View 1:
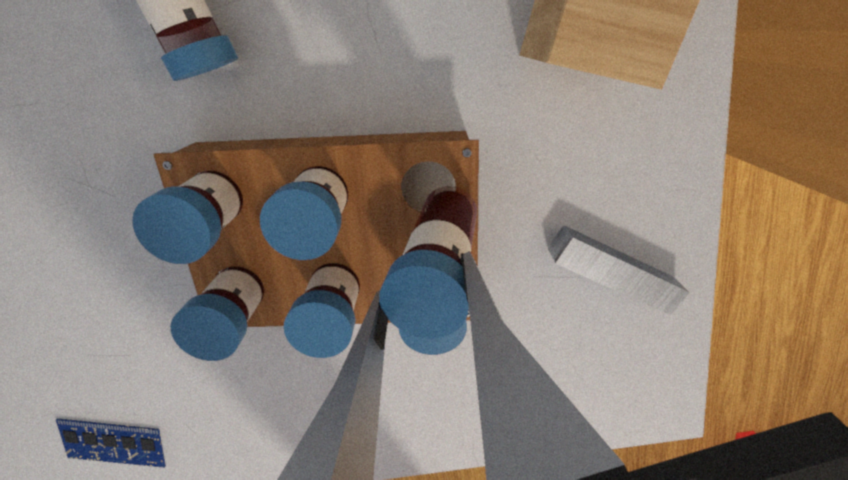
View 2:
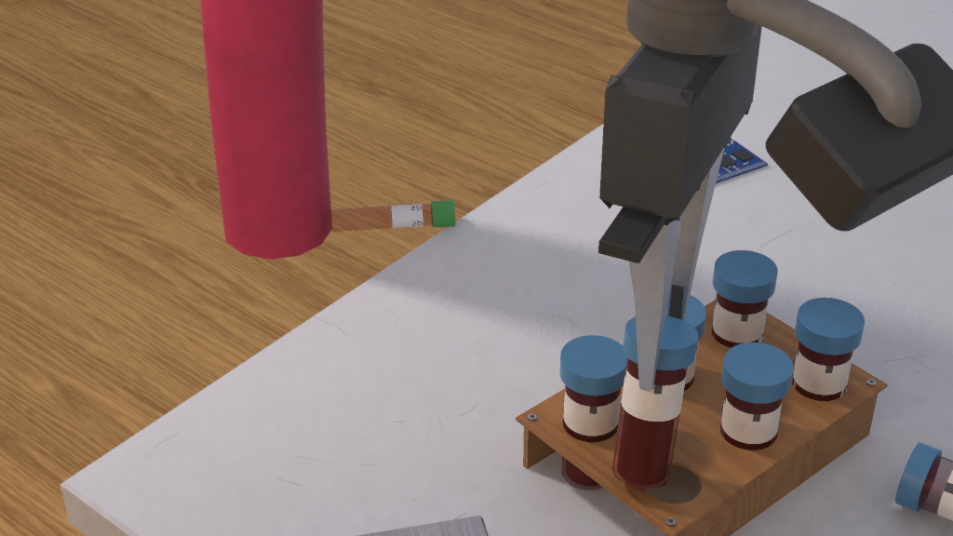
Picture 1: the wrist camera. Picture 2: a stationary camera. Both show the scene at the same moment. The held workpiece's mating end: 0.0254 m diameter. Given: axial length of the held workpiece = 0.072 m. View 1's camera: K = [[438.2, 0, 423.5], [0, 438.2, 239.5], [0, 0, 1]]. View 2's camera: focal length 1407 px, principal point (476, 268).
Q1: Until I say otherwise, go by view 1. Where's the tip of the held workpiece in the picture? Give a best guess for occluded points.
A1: (450, 209)
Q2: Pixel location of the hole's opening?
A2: (428, 188)
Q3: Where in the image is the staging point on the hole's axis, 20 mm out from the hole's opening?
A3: (428, 203)
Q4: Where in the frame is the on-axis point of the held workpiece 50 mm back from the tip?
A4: (433, 268)
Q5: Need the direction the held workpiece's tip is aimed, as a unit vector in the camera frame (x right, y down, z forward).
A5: [0.18, -0.50, 0.85]
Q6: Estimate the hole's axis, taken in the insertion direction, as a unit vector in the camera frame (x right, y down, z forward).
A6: [0.01, -0.43, 0.90]
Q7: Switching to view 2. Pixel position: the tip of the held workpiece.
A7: (640, 474)
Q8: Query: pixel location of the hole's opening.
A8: (672, 482)
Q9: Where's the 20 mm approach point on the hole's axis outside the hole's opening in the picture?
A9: (675, 449)
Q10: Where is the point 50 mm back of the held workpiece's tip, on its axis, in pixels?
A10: (655, 376)
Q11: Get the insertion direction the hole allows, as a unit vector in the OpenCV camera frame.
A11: [0.01, 0.81, 0.59]
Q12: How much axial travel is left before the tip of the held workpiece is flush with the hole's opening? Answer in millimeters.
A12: 4.4 mm
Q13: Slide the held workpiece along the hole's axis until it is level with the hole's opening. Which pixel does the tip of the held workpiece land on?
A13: (640, 481)
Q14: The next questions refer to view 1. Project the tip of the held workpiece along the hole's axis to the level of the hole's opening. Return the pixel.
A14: (450, 206)
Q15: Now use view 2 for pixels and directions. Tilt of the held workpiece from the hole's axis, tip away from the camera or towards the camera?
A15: Towards
